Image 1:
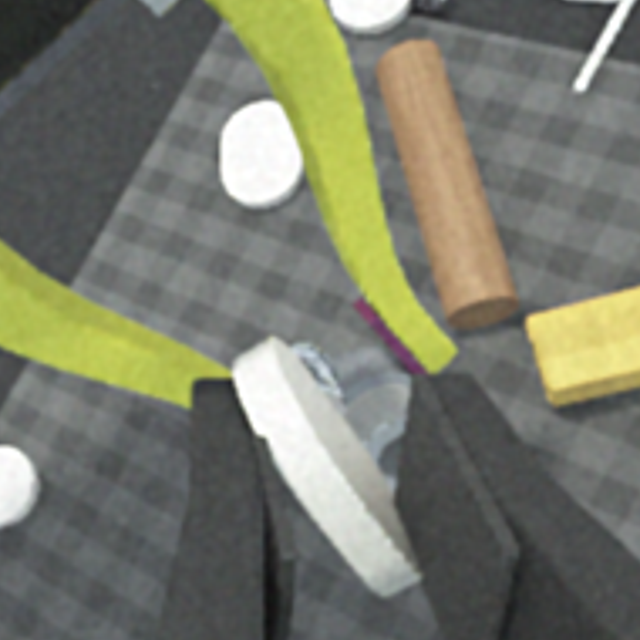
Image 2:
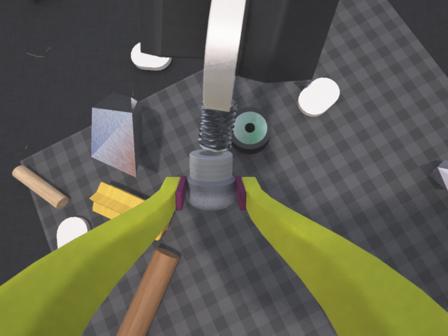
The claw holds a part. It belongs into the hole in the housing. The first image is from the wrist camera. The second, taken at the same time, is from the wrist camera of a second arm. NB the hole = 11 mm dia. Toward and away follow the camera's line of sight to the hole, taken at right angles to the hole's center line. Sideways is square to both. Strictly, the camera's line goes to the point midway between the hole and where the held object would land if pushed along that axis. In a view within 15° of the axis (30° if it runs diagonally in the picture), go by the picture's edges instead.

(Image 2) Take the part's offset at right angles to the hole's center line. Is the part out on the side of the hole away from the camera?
No
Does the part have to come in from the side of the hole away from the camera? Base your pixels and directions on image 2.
No
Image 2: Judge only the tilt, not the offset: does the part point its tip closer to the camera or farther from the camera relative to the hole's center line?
farther
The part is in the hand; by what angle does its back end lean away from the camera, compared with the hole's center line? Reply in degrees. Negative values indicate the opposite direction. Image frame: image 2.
-10.2
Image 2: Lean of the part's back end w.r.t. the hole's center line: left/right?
right
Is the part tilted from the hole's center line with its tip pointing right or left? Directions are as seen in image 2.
left
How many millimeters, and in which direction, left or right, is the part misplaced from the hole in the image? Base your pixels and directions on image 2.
1.2 mm, right
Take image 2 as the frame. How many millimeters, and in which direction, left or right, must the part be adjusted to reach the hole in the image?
1.2 mm, left
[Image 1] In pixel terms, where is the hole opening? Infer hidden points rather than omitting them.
(404, 455)
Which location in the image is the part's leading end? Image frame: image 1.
(299, 369)
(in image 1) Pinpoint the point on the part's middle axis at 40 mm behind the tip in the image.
(352, 525)
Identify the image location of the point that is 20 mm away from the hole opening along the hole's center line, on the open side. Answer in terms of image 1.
(454, 524)
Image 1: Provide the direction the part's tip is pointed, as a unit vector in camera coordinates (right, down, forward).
[0.03, -0.51, 0.86]
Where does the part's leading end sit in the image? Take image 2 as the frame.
(214, 146)
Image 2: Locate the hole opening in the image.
(211, 153)
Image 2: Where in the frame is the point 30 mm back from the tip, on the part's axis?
(229, 32)
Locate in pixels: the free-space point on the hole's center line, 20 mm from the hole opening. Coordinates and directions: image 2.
(211, 108)
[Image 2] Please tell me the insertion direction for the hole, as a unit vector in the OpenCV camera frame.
[-0.01, 0.96, 0.28]
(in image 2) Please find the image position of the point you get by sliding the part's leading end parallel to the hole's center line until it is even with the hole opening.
(214, 185)
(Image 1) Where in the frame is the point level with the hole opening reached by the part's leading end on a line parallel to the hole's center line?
(273, 330)
